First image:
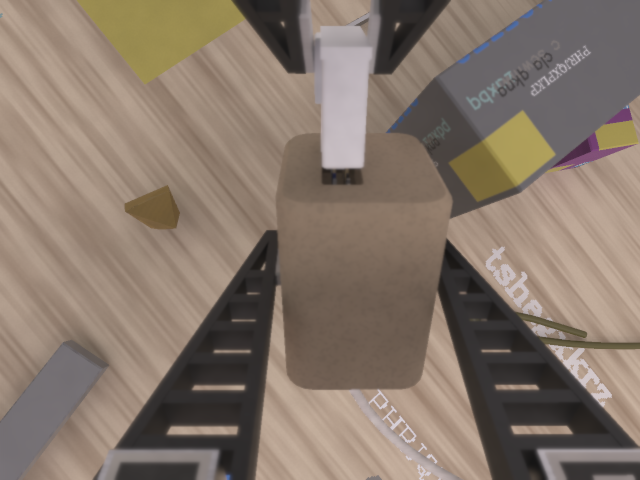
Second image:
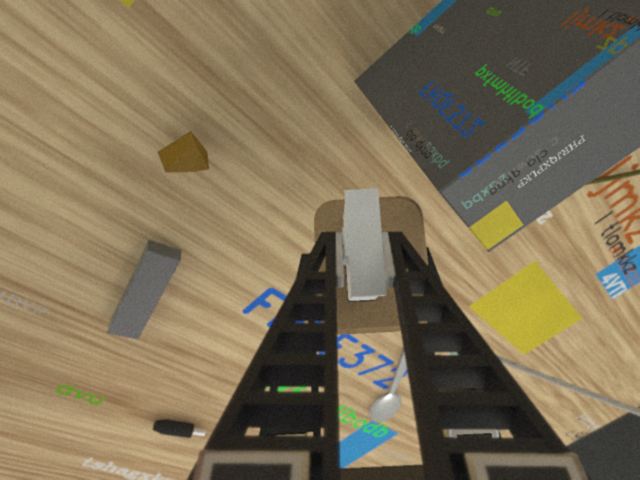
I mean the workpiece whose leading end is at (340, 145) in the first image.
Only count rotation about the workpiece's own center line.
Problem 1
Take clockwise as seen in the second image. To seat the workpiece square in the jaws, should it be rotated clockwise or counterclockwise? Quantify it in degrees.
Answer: Clockwise, 3°
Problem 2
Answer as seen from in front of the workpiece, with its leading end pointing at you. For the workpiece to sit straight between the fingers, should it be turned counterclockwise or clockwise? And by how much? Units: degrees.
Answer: Counterclockwise, 3°
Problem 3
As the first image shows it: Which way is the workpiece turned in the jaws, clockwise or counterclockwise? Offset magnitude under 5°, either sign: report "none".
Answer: none
